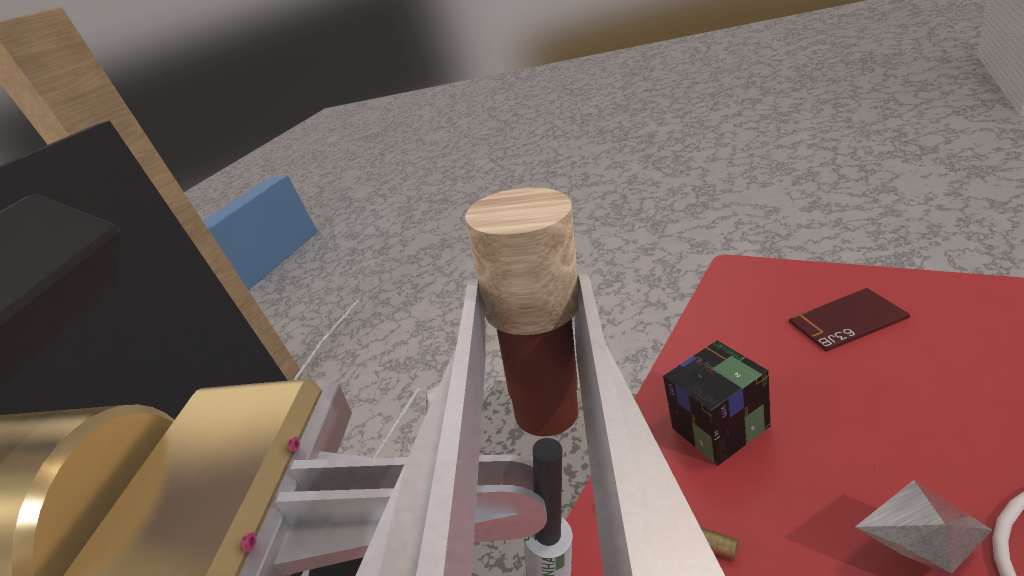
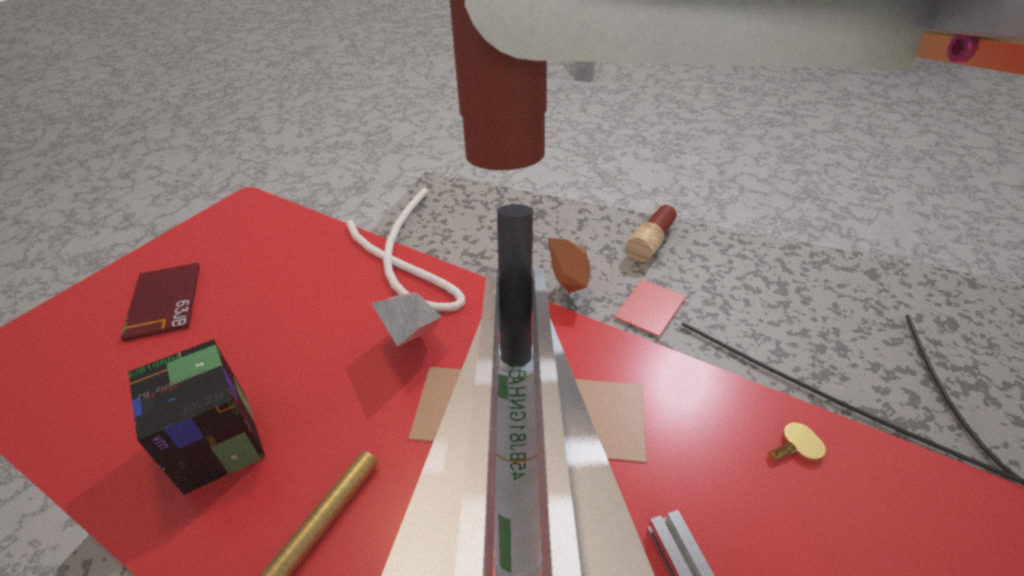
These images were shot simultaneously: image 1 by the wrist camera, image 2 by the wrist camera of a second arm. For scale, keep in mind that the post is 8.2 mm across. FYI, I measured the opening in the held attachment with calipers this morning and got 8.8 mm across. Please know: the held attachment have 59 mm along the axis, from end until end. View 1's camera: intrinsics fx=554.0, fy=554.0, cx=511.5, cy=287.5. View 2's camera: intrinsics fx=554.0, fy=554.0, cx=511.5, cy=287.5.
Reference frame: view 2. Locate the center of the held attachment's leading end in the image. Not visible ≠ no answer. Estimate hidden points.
(505, 155)

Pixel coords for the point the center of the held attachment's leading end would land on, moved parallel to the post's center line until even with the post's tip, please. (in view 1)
(546, 443)

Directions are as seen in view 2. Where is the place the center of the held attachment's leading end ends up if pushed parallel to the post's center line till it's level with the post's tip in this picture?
(506, 210)

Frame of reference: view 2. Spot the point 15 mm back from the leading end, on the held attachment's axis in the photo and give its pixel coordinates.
(502, 83)

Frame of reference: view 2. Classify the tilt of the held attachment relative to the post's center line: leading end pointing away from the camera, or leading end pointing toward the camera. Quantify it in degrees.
away, 5.3 deg

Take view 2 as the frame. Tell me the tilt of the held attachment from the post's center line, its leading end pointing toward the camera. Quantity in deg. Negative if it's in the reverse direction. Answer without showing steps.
-5.3

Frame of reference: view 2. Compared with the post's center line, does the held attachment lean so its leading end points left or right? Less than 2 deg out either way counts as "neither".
neither

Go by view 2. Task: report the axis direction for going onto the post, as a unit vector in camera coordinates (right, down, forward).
[0.01, 0.88, 0.48]

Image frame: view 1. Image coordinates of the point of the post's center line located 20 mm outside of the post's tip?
(547, 397)

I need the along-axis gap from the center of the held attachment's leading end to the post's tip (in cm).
1.24 cm

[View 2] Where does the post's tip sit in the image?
(514, 210)

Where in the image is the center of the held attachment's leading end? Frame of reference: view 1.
(546, 412)

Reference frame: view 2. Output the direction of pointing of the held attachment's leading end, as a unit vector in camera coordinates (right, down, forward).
[0.04, 0.83, 0.56]

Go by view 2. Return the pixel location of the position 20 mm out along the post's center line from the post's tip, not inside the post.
(514, 119)

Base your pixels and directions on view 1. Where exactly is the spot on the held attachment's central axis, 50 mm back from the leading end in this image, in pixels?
(523, 248)

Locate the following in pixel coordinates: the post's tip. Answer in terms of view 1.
(547, 449)

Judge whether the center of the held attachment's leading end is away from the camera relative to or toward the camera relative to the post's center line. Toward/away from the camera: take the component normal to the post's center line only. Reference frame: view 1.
away
